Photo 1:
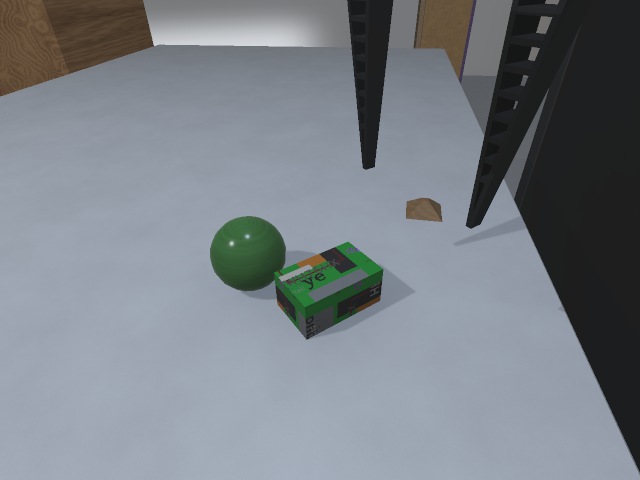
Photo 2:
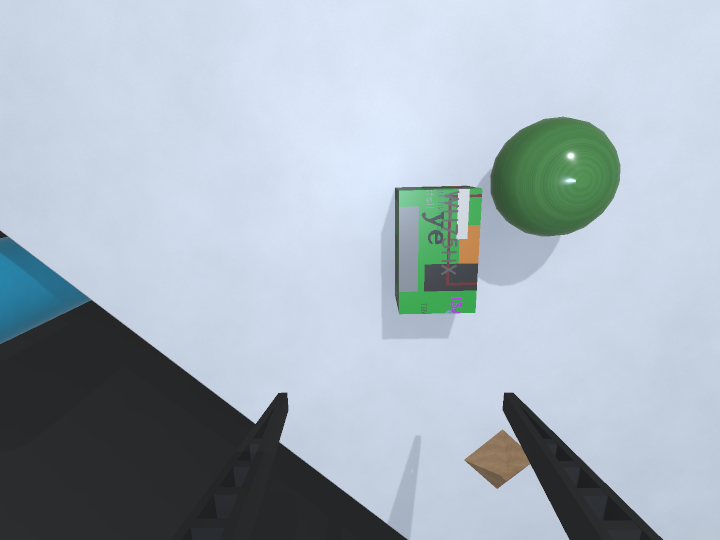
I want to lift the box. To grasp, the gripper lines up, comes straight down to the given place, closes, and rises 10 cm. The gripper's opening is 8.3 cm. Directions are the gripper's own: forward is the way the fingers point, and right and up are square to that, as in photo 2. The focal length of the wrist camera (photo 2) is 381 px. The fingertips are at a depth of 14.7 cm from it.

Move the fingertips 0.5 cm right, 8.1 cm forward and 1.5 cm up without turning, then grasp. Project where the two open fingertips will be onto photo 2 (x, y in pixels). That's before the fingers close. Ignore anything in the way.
(322, 296) and (465, 295)

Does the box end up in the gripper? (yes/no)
no

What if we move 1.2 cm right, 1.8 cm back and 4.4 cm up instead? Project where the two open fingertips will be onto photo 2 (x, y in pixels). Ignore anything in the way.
(304, 312) and (573, 310)

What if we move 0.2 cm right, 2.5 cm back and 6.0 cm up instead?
(264, 268) and (559, 266)

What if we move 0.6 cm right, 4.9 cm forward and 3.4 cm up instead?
(316, 280) and (487, 279)

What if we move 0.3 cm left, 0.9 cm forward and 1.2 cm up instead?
(283, 362) and (490, 361)

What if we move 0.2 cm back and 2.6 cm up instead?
(281, 343) and (509, 342)

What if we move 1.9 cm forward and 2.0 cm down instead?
(299, 415) and (485, 415)

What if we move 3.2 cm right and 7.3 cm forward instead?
(369, 325) and (515, 324)
